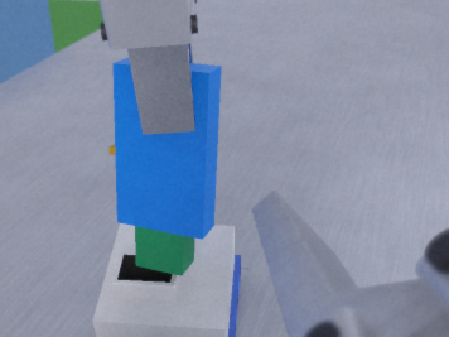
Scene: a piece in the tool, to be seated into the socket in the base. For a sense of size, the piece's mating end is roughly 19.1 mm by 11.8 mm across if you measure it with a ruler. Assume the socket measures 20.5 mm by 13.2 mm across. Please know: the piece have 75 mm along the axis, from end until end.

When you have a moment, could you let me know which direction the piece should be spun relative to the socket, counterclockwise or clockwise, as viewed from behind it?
Counterclockwise
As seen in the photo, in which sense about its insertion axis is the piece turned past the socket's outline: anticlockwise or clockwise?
clockwise
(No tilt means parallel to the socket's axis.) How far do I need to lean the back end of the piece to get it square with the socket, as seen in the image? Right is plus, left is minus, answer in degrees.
-7°
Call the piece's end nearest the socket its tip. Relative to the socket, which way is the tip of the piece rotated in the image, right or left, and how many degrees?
Left, 7 degrees
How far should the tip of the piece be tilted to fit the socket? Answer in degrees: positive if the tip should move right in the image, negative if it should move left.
+7°
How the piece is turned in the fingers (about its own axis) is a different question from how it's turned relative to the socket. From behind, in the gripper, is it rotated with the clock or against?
with
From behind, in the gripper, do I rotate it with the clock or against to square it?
against
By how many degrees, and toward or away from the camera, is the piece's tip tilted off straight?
17 degrees, toward the camera.
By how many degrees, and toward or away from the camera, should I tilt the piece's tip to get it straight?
17 degrees, away from the camera.
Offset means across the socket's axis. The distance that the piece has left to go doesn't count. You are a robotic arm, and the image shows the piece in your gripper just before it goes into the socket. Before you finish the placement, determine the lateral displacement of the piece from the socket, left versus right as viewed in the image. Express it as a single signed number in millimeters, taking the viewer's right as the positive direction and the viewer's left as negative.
+7 mm
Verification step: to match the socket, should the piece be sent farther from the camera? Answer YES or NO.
YES
